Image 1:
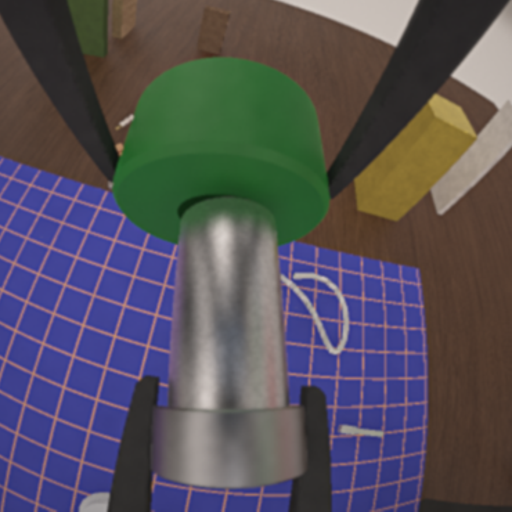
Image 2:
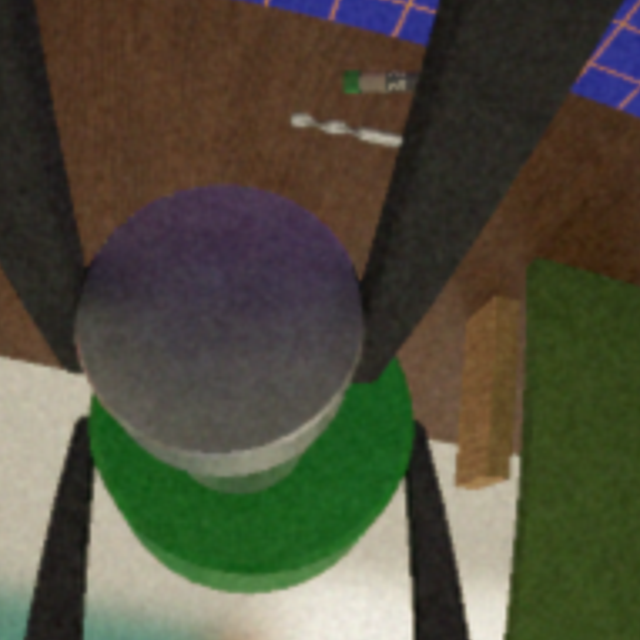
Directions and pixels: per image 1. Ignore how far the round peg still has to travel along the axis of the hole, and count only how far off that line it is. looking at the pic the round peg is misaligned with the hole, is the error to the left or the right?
to the right

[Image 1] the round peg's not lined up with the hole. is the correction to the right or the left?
to the left

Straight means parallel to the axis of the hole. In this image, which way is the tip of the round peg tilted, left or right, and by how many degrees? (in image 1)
Left, 3 degrees

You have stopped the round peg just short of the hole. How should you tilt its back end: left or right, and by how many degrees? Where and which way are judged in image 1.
Left, 3°

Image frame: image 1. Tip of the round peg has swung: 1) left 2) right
1

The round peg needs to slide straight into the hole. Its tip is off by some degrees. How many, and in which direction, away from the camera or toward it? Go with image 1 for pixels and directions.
8 degrees, away from the camera.

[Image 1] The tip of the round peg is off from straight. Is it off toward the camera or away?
away

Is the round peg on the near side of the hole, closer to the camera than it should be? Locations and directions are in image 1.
Yes
